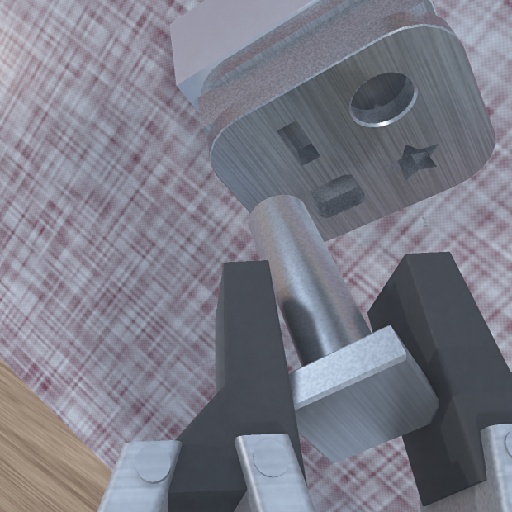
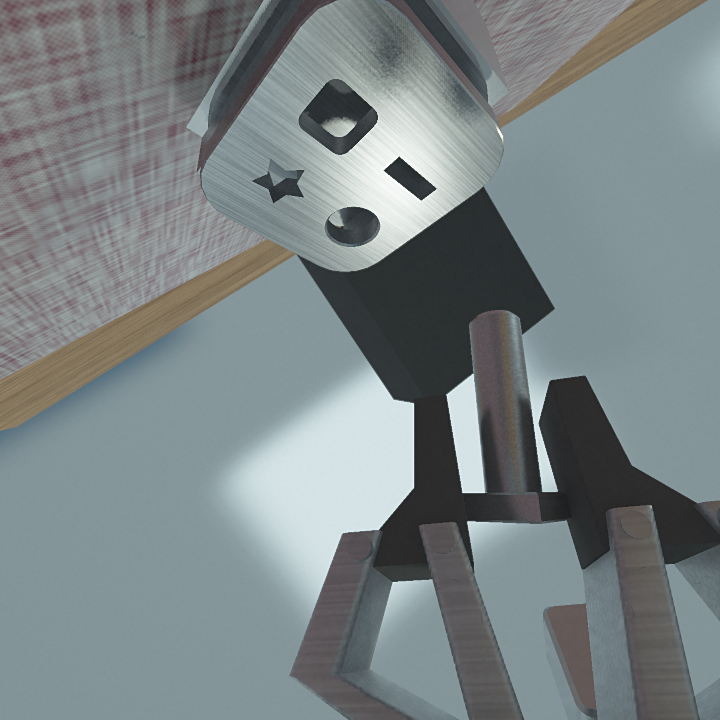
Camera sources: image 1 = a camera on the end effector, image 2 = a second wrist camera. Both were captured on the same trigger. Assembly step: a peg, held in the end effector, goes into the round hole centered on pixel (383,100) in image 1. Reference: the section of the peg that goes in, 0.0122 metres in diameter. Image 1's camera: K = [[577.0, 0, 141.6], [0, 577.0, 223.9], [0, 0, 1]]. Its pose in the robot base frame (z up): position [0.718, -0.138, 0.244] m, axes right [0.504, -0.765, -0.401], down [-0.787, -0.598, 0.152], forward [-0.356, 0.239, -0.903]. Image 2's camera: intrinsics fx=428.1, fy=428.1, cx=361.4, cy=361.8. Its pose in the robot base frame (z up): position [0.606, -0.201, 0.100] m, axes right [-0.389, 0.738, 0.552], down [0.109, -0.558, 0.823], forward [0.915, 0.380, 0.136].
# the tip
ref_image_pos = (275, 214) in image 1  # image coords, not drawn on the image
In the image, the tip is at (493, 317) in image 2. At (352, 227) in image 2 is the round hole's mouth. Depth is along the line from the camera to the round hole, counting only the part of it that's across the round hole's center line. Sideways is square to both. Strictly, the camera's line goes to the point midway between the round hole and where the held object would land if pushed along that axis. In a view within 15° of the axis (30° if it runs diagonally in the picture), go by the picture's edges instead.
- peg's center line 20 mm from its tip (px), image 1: (305, 281)
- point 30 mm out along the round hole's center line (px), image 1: (425, 182)
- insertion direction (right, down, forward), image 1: [-0.02, -0.74, 0.67]
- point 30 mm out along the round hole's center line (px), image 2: (358, 311)
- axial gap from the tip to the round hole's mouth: 38.1 mm
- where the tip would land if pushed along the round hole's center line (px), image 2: (467, 206)
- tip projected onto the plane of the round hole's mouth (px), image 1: (248, 105)

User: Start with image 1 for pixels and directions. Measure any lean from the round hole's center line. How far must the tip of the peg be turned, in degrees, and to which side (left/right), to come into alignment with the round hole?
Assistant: 8 degrees, right

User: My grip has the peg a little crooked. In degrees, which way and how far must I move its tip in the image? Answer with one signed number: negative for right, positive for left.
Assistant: -8°

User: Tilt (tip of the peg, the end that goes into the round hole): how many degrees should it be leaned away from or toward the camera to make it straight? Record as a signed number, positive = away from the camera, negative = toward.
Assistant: -5°

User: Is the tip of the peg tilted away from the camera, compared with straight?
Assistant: Yes
